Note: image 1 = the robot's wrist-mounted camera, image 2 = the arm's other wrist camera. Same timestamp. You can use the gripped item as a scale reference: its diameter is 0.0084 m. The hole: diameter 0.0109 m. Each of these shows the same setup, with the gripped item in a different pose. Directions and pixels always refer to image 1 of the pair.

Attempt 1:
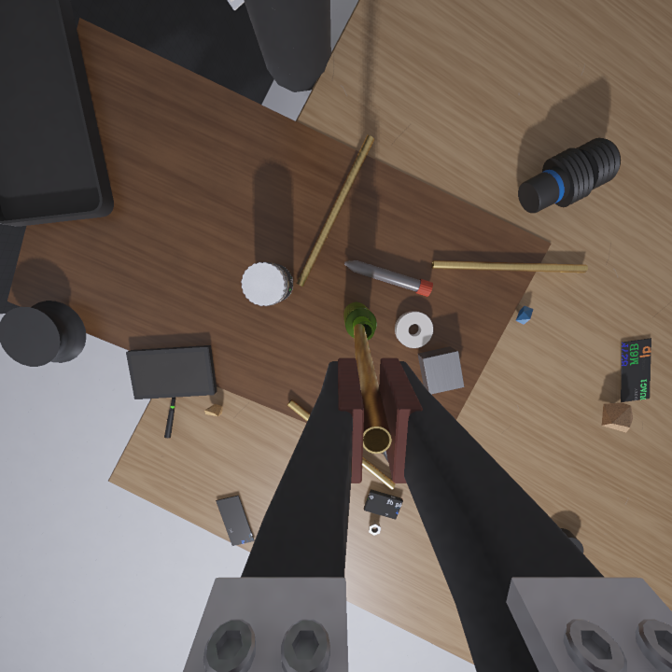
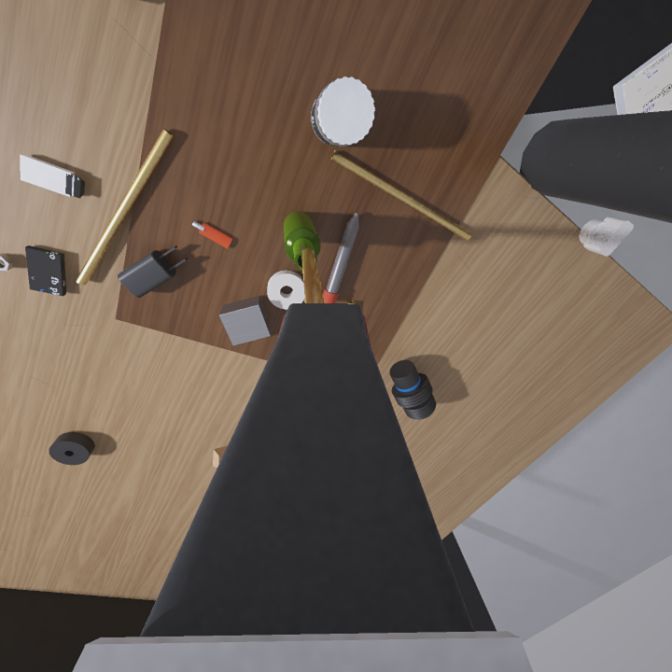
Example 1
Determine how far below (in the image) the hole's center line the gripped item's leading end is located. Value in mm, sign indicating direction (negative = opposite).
-2

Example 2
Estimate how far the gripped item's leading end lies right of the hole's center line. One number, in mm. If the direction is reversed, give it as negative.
-4

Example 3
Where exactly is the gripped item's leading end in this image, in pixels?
[359, 329]

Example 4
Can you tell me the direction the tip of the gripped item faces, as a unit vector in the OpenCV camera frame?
[0.04, -0.22, 0.98]

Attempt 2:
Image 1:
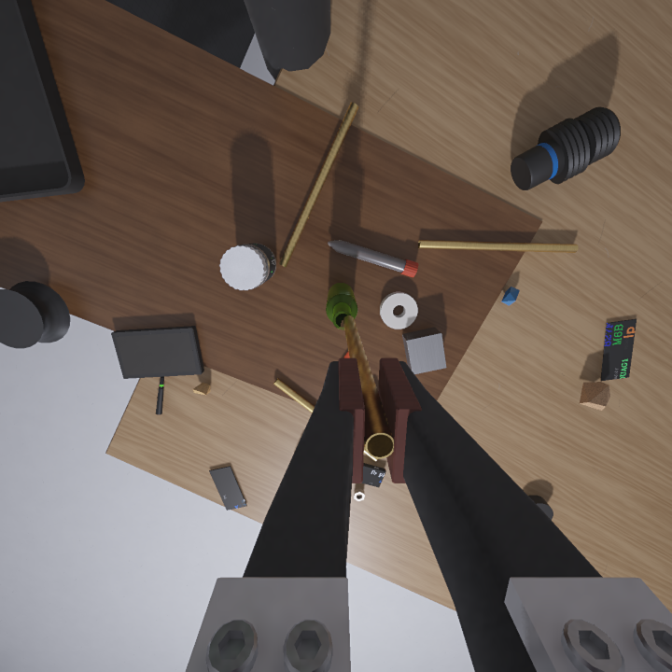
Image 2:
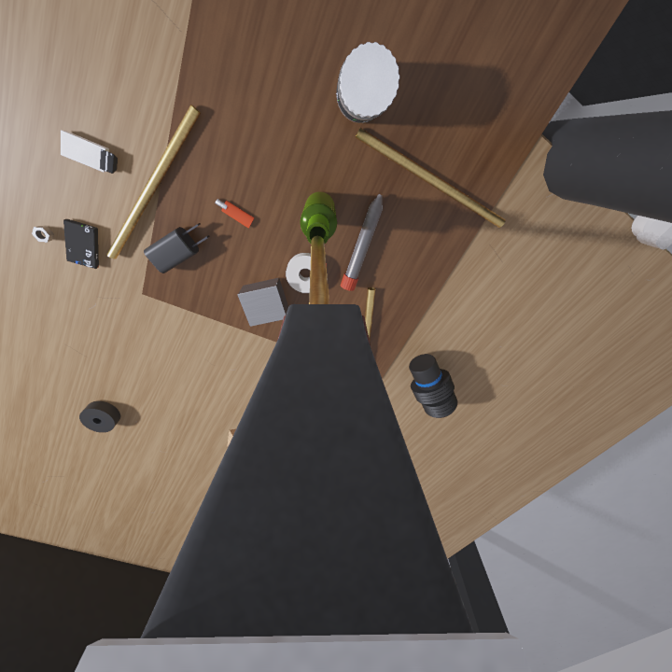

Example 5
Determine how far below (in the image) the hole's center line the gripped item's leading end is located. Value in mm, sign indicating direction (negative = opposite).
0

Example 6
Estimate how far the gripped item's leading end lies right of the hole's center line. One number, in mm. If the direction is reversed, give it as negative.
4

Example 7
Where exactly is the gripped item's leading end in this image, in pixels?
[348, 320]

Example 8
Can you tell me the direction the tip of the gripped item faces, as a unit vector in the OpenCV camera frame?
[-0.02, -0.27, 0.96]

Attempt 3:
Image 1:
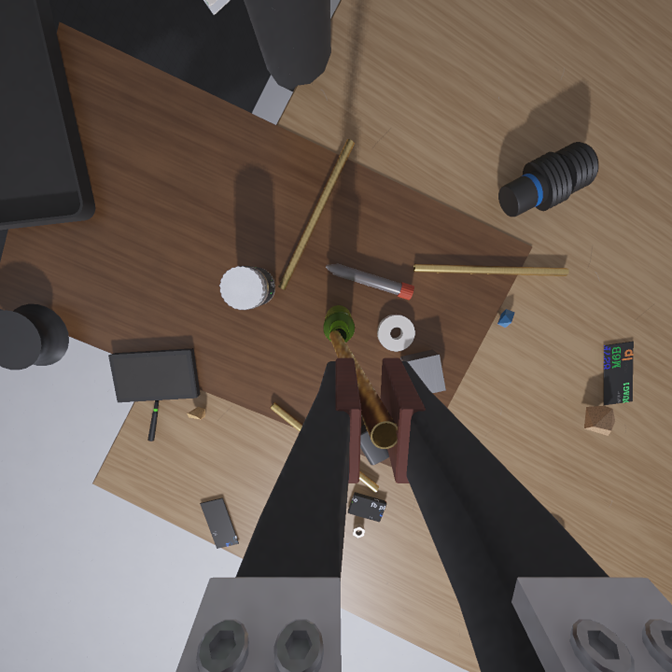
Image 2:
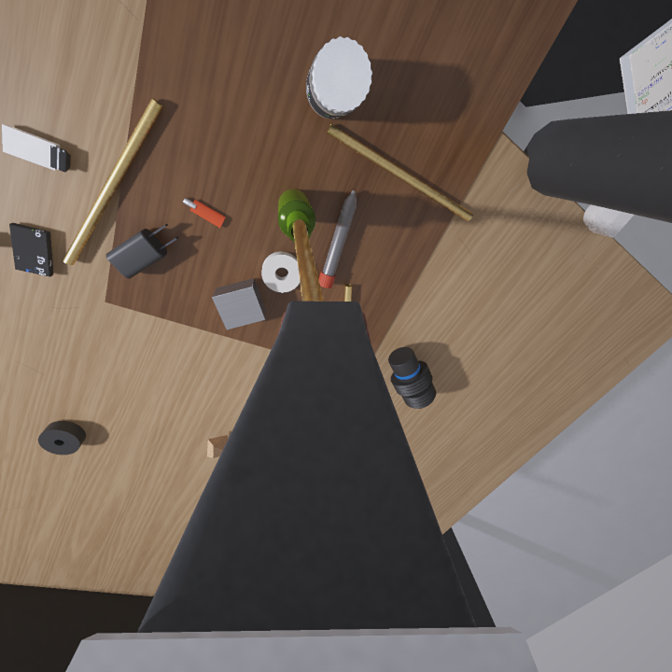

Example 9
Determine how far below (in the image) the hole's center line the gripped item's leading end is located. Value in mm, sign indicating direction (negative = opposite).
0

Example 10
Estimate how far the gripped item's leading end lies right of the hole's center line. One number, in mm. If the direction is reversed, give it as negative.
-3

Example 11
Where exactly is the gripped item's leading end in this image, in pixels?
[335, 335]

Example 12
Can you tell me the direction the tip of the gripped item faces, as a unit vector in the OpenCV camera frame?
[-0.09, -0.18, 0.98]
